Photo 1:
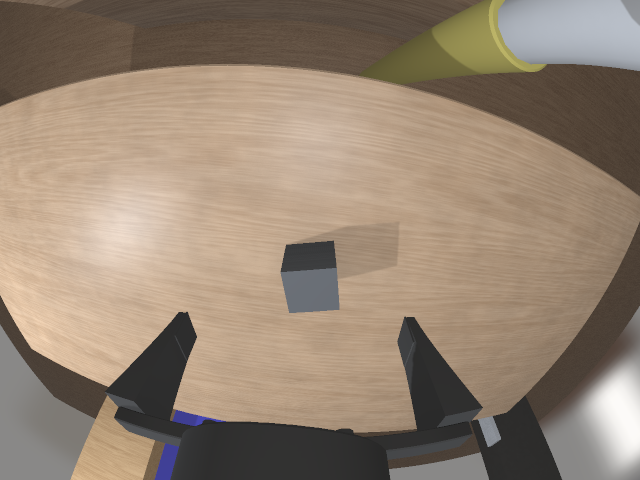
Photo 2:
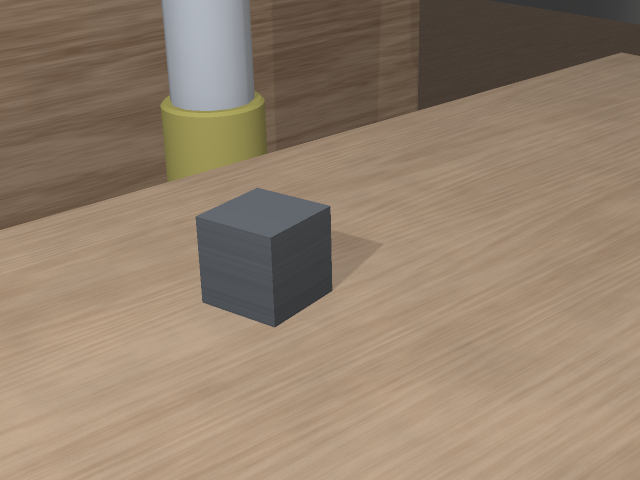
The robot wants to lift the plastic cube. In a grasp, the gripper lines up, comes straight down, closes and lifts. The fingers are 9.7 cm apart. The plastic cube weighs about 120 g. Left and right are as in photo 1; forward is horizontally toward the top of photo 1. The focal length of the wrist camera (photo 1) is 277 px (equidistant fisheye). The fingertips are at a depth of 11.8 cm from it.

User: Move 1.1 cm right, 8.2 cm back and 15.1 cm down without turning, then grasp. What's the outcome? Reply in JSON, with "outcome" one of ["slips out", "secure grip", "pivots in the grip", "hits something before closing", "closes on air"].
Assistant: {"outcome": "secure grip"}

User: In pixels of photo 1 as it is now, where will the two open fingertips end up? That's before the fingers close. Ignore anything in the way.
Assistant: (273, 277) and (364, 278)
